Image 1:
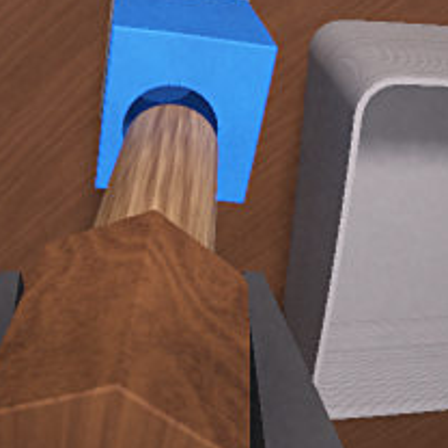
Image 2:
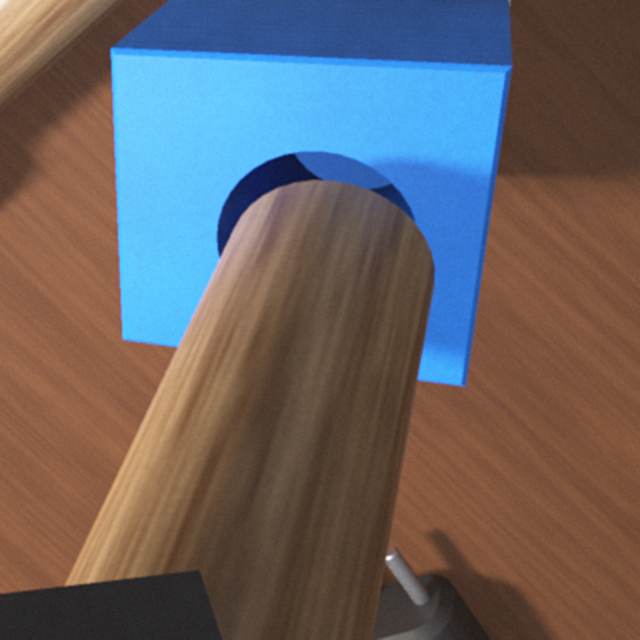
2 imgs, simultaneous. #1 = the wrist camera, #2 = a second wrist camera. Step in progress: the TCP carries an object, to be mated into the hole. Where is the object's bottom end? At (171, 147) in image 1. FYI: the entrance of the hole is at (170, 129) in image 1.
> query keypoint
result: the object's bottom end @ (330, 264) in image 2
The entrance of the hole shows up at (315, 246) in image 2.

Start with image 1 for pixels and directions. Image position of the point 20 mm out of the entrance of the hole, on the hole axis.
(174, 161)
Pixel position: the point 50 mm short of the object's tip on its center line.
(153, 237)
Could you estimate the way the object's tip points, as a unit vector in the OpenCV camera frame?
[0.13, -0.54, 0.83]
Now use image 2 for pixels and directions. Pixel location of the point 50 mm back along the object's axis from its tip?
(235, 557)
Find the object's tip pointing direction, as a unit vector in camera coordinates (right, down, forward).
[0.34, -0.56, 0.75]
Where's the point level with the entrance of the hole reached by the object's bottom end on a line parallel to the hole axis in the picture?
(335, 245)
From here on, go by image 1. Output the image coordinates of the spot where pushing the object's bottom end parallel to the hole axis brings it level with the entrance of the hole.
(170, 138)
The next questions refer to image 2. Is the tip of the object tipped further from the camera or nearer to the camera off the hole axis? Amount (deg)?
Nearer, 8°
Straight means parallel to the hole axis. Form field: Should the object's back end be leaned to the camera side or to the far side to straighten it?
The back end should be leaned 8° to the camera side.
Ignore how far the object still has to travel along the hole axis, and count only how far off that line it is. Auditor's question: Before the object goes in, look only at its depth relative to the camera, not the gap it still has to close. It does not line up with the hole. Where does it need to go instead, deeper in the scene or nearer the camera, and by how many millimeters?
Deeper in the scene, 1 mm
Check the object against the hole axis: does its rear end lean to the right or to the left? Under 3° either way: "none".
none
